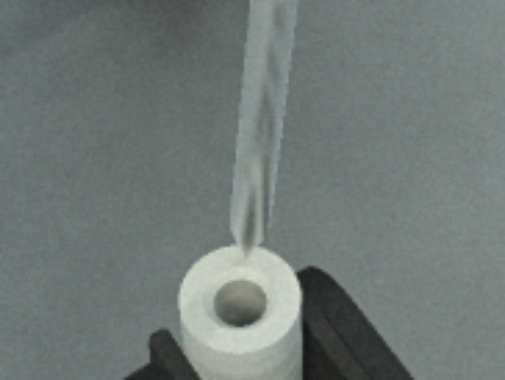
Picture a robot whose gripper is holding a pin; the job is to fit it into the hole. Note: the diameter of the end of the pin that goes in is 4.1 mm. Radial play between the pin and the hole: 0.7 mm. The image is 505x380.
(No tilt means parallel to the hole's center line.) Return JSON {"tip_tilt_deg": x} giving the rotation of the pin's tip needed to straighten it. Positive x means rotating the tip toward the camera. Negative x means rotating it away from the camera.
{"tip_tilt_deg": 3}
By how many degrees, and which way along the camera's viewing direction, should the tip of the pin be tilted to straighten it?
3° toward the camera
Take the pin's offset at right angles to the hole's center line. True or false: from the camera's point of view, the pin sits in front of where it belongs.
False
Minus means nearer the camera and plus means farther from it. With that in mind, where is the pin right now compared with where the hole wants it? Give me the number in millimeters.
+4.9 mm
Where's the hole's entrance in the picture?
(239, 297)
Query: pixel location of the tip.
(246, 254)
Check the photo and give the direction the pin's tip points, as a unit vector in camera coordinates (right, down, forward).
[-0.09, 0.67, 0.74]
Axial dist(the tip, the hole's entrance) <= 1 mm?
yes
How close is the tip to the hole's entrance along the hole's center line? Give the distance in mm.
0.2 mm
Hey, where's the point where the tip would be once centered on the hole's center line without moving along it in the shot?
(239, 296)
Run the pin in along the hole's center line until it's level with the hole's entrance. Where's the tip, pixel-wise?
(246, 255)
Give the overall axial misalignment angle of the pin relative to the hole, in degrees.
6°
